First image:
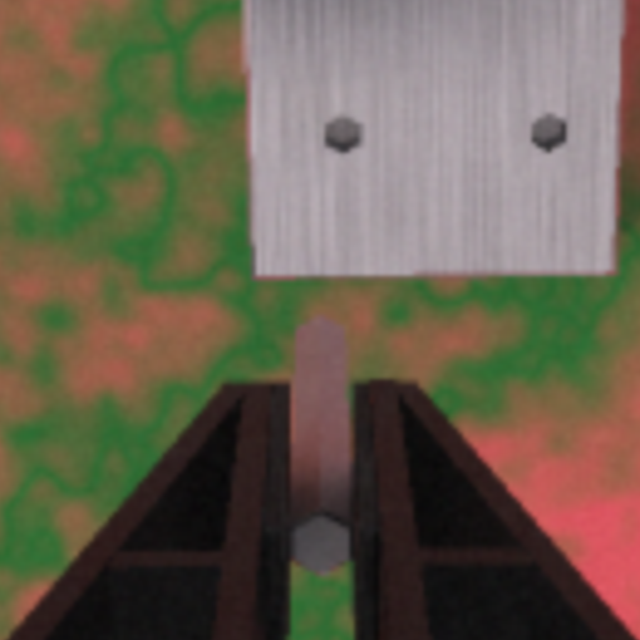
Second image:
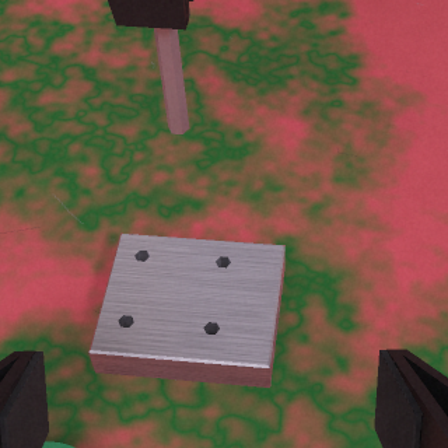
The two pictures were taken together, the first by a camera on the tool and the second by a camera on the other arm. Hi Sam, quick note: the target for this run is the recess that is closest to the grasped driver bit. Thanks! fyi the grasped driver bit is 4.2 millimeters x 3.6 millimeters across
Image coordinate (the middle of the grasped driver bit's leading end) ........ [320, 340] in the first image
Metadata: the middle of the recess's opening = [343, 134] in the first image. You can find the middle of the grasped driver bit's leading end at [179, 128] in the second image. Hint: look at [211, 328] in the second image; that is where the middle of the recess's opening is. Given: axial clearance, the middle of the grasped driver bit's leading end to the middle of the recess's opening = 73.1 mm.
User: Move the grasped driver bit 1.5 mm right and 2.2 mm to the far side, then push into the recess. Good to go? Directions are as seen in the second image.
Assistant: Yes. It's already straight, so go ahead.

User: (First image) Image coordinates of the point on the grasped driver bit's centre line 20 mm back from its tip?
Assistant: [320, 442]

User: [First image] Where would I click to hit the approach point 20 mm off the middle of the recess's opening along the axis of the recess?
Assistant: [345, 178]

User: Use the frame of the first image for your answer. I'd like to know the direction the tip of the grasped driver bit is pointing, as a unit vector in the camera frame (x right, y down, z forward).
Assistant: [-0.05, -0.33, 0.94]

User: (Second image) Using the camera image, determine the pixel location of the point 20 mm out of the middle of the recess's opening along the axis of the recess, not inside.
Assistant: [206, 283]

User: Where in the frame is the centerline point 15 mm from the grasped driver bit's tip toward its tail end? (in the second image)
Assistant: [170, 65]

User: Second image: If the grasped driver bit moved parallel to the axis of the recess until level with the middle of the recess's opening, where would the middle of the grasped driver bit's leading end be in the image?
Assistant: [206, 336]

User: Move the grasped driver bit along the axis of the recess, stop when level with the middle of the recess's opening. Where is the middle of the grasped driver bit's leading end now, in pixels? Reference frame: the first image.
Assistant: [319, 126]
